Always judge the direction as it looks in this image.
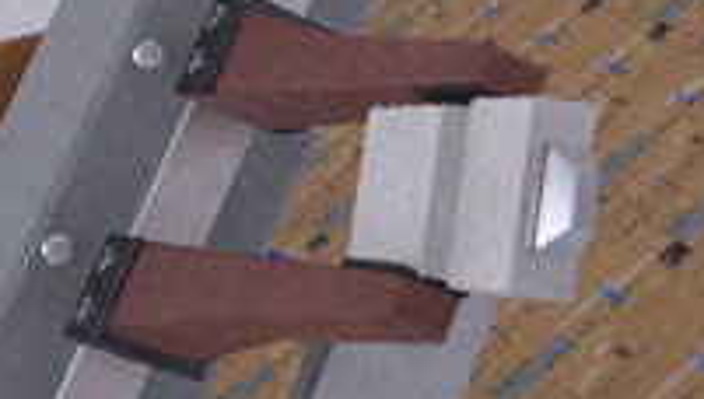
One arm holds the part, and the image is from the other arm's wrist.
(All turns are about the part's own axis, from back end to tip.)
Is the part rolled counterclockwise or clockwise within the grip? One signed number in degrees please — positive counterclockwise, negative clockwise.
+15

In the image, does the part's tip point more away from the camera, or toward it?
Toward

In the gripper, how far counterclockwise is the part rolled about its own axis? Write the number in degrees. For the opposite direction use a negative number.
+15
